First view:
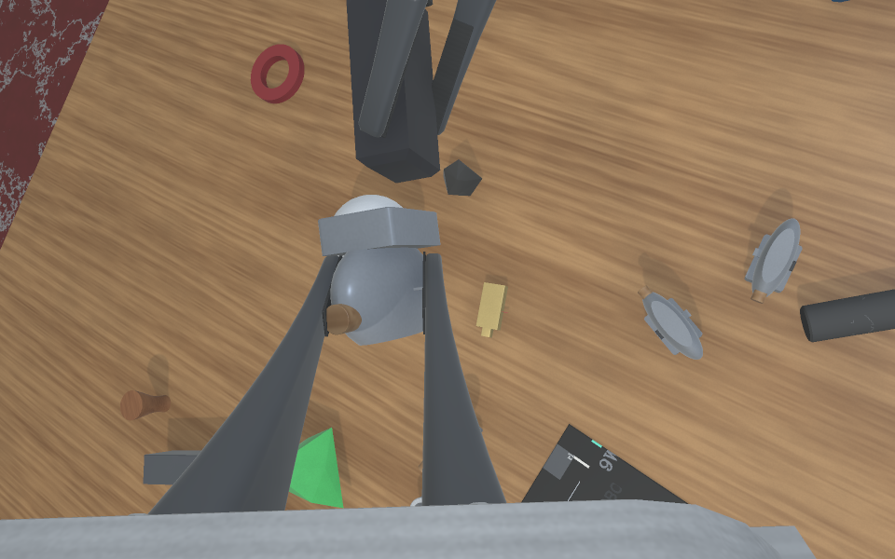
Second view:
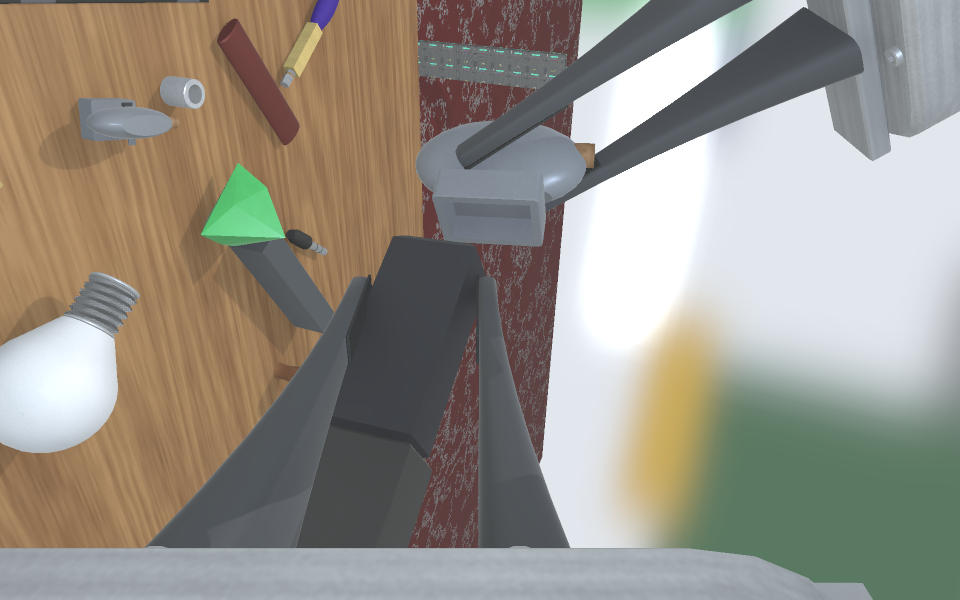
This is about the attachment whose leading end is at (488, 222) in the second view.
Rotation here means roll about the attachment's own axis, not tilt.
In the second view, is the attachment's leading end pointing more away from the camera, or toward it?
toward
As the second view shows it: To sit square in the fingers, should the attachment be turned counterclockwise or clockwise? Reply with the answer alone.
counterclockwise
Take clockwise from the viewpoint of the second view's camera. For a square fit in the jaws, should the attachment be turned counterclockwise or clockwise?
counterclockwise
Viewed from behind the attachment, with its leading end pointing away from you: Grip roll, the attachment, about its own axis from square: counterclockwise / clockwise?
counterclockwise
